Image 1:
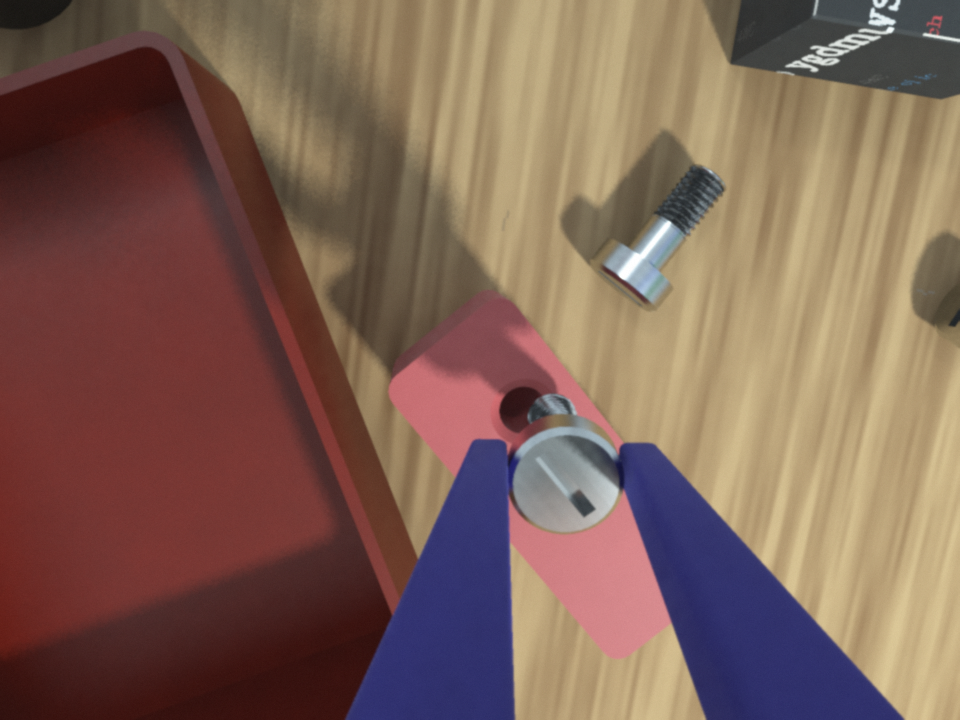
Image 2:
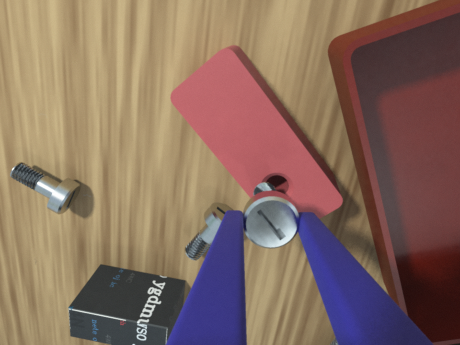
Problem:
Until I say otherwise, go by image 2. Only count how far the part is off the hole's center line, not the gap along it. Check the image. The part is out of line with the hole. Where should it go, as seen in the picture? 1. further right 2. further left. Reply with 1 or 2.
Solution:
1

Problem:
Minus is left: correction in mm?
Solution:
5 mm

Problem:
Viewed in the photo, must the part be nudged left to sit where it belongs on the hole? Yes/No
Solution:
No

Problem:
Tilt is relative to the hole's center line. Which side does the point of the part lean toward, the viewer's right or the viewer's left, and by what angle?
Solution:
The viewer's left, 5.8°

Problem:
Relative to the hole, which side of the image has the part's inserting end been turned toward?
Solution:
Left

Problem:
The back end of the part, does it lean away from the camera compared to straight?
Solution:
No
